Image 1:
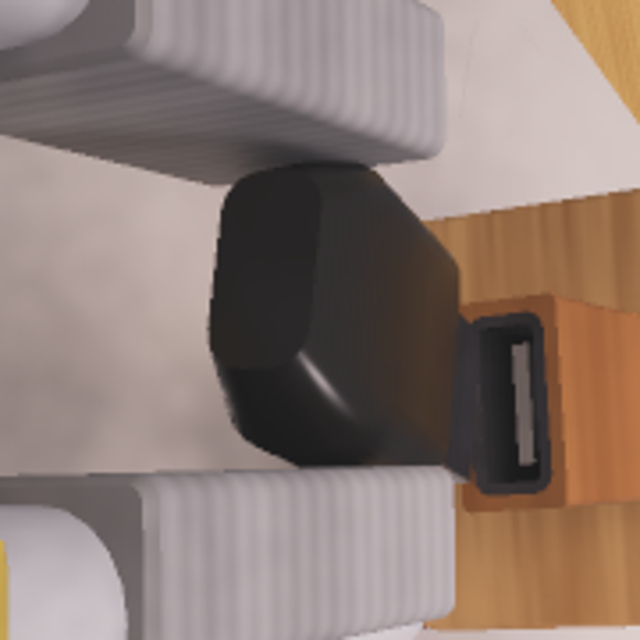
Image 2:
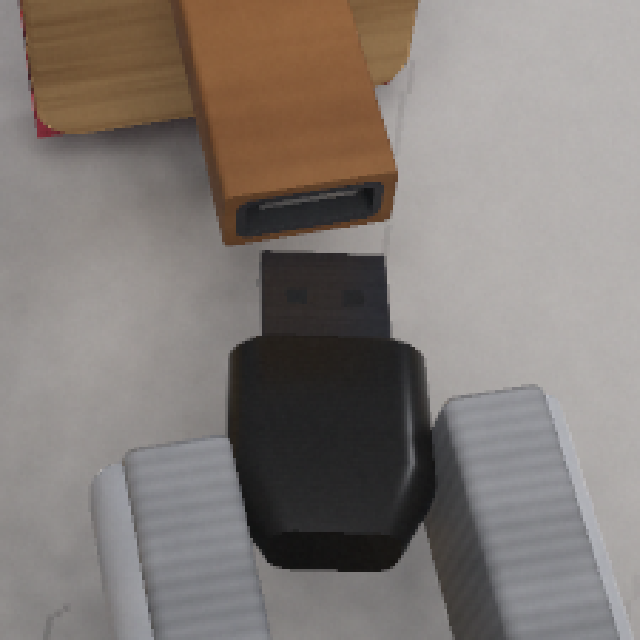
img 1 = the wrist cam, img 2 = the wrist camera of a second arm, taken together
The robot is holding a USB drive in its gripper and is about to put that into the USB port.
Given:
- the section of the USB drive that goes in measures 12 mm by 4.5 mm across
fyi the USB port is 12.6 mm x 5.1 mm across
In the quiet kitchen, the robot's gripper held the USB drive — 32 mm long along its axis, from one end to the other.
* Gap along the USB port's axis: 5.0 mm
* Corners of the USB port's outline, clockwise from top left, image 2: x=246, y=206, x=375, y=186, x=370, y=212, x=245, y=232
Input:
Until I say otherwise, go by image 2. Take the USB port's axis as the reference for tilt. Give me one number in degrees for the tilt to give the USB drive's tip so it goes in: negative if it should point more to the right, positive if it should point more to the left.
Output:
+8.9°
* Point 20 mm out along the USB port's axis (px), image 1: x=364, y=394
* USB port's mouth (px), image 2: x=309, y=209
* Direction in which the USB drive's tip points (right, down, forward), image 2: [0.01, -0.70, 0.71]
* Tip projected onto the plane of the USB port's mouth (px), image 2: x=310, y=222
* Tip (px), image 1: x=448, y=407
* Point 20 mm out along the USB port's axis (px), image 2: x=357, y=397
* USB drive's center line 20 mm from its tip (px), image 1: x=346, y=330
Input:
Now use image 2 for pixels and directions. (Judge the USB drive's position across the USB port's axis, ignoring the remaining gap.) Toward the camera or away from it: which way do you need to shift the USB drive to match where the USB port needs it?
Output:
Toward
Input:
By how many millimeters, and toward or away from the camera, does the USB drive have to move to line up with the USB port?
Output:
2.5 mm toward the camera.
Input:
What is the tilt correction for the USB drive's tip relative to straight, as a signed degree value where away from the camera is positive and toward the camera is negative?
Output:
-14.4°
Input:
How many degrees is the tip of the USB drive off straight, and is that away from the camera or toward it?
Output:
14.4°, away from the camera
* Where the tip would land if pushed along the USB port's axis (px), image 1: x=481, y=409
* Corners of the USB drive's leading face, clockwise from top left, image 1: x=426, y=333, x=482, y=332, x=471, y=483, x=415, y=483
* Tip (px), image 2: x=321, y=266
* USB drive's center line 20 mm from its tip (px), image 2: x=328, y=438
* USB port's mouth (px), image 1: x=508, y=404
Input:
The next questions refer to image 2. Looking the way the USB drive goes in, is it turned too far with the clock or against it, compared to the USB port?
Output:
With it
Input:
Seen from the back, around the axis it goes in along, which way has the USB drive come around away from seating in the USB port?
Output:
Clockwise
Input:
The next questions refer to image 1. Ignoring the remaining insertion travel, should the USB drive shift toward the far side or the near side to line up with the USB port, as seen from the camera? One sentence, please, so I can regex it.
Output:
It should shift toward the near side.
